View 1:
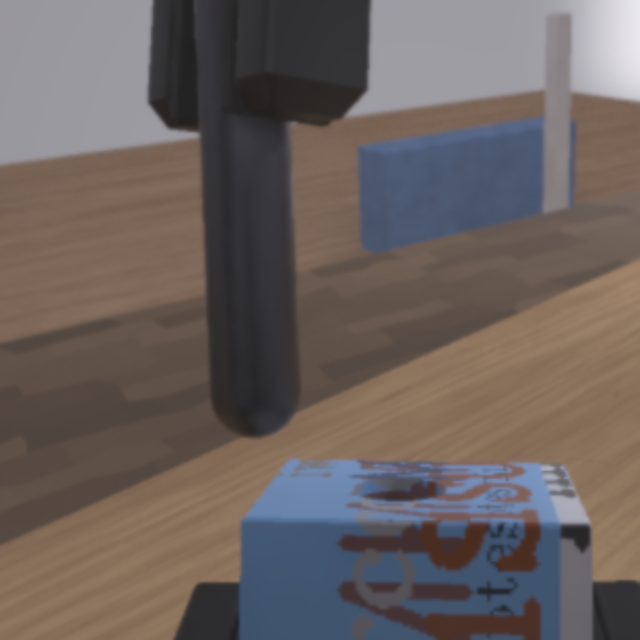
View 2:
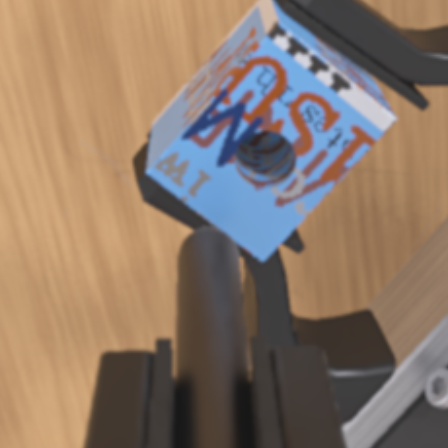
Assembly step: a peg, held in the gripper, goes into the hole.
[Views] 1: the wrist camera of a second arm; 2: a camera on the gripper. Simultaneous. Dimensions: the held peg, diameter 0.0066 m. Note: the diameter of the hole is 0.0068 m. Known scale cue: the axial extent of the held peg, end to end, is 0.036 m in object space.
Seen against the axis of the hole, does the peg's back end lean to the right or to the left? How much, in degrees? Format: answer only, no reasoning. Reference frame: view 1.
3° left
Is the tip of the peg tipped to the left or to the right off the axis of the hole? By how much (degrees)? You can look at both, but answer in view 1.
3° right
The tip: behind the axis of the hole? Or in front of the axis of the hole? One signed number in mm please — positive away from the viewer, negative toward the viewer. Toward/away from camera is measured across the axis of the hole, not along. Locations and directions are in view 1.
1.1
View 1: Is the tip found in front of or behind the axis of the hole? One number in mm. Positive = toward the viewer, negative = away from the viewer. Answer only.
-1.1
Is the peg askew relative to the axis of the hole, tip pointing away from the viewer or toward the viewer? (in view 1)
Away
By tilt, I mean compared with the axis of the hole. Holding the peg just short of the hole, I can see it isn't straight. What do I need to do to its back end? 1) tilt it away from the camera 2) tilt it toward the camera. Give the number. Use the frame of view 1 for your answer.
1
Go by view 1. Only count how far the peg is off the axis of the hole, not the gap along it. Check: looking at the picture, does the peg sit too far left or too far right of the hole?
Too far left
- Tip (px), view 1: (257, 436)
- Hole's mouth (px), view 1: (399, 489)
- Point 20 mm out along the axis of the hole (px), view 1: (400, 212)
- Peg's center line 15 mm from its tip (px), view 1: (249, 230)
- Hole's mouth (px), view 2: (265, 159)
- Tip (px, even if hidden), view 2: (208, 242)
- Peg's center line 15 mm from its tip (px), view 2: (210, 328)
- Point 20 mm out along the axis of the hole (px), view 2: (282, 247)
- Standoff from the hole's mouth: 3.7 mm
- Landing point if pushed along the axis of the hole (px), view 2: (207, 227)
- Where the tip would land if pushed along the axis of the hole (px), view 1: (257, 487)
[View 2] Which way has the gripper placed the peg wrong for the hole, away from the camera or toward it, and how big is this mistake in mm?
Away from the camera, 7.4 mm.
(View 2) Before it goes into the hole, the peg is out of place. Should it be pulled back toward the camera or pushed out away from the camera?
Pulled back
